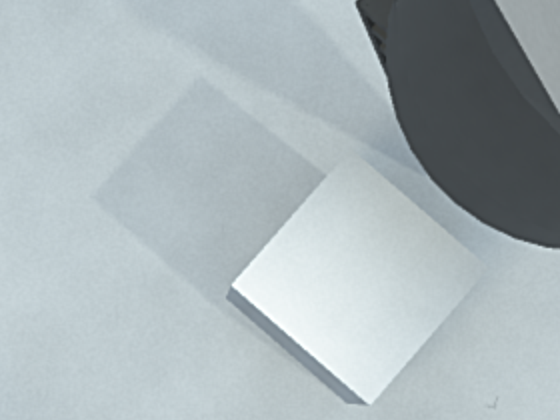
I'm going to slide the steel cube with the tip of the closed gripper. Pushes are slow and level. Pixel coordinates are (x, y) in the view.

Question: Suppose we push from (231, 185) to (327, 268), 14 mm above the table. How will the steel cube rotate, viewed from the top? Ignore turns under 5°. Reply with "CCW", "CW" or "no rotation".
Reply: no rotation
